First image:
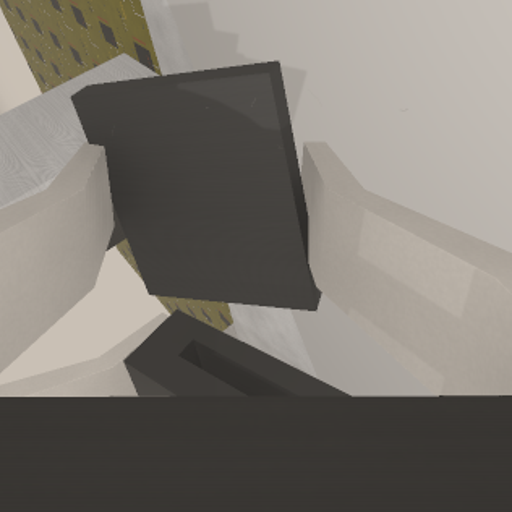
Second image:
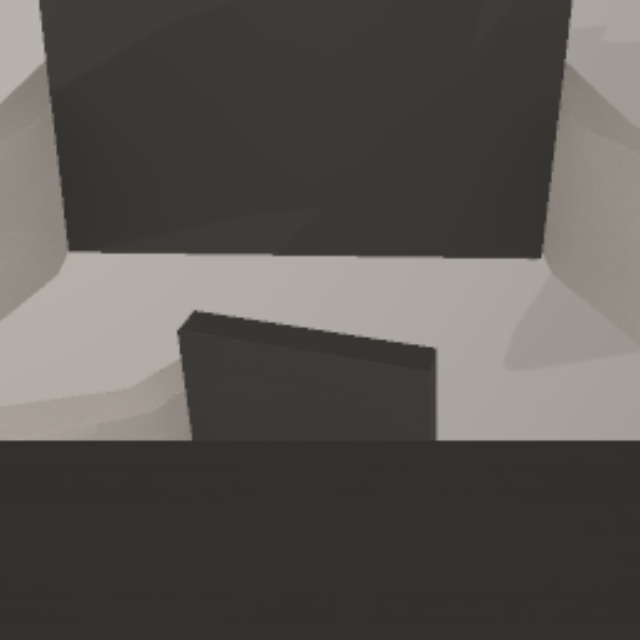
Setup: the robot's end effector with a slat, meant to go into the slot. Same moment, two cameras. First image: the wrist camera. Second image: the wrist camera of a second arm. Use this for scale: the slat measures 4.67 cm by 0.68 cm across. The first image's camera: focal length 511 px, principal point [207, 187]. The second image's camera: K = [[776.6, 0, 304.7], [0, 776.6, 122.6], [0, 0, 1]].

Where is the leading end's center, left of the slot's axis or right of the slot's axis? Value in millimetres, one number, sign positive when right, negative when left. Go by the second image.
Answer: 3.6

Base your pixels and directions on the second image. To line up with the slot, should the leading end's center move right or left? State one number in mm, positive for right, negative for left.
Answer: -3.6

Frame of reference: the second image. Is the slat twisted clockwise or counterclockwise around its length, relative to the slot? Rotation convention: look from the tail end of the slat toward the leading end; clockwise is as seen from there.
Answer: Counterclockwise

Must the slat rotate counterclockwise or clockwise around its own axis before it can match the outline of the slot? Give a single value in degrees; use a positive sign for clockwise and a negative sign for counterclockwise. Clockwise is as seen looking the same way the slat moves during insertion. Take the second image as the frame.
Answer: 18

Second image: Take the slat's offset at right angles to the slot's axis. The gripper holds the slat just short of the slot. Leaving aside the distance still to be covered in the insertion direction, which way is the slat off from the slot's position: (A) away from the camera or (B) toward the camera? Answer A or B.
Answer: A

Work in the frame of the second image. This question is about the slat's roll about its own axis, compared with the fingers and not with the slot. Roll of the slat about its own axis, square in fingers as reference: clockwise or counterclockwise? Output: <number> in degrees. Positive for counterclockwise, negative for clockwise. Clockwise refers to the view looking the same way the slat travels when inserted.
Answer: -23

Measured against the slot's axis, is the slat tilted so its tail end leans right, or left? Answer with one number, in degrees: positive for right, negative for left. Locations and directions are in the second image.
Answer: 4

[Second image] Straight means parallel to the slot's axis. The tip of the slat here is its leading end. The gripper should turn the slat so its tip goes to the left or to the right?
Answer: So the tip goes to the right.

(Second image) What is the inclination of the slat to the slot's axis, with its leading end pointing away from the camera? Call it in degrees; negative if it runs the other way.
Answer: 0
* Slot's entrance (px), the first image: [246, 381]
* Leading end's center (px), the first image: [230, 294]
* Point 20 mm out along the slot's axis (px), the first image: [234, 331]
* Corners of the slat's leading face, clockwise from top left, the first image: [160, 279], [322, 292], [316, 312], [149, 295]
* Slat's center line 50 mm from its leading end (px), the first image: [178, 118]
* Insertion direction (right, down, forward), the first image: [0.20, 0.83, 0.51]
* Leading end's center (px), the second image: [302, 338]
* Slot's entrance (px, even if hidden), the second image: [280, 213]
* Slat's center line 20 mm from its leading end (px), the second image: [309, 428]
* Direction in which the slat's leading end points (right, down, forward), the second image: [-0.06, -0.94, -0.35]
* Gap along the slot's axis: 27.2 mm
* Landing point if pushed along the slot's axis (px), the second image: [302, 199]
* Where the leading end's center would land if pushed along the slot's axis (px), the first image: [247, 362]

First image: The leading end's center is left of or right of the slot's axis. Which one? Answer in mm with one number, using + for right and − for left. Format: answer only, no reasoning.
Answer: 1.5
